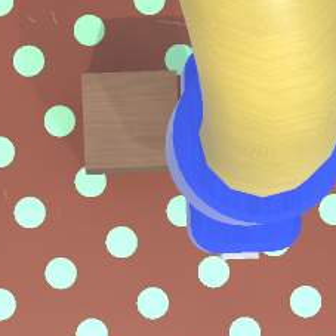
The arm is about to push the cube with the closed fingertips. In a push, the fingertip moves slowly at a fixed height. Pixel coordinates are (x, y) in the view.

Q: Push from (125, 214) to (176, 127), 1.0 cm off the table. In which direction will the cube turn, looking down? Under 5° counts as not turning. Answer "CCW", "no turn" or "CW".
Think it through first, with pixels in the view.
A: In the view, it goes mostly up.
The center of mass is at (129, 124).
The push's line passes right of the center of mass.
Pushing up, right of the center of mass, turns it counterclockwise.
Answer: CCW
